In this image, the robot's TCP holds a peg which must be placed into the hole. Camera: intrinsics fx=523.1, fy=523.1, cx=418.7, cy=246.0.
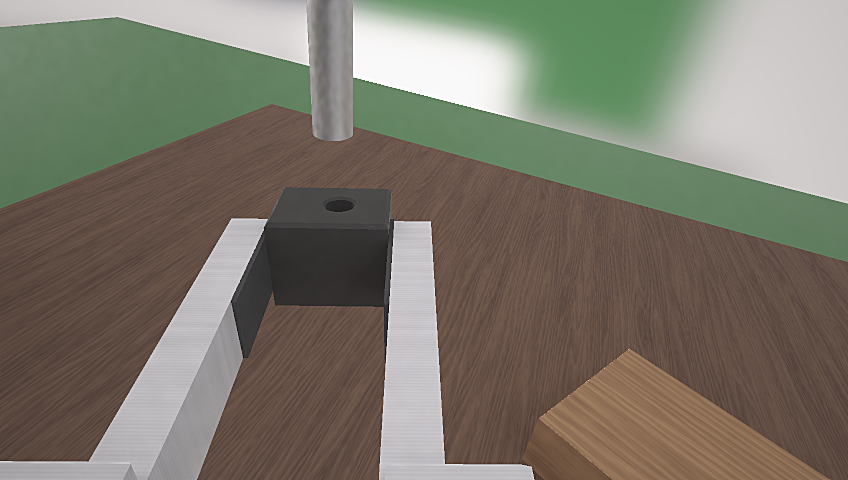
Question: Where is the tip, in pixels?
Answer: (333, 132)
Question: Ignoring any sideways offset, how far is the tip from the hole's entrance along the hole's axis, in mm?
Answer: 28 mm
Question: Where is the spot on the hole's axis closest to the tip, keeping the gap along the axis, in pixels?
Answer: (332, 89)
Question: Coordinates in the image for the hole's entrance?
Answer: (339, 204)
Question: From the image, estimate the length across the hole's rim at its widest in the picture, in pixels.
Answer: 30
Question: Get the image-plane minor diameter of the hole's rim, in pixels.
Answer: 13
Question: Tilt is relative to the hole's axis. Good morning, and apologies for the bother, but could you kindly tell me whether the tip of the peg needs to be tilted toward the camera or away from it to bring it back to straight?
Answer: Toward
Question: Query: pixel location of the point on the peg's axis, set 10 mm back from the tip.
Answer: (331, 74)
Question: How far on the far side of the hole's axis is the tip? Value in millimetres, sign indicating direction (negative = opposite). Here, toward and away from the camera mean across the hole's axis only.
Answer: -29
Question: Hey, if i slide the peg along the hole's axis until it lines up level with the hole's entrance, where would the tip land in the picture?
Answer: (341, 268)
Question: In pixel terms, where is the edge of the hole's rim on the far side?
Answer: (339, 197)
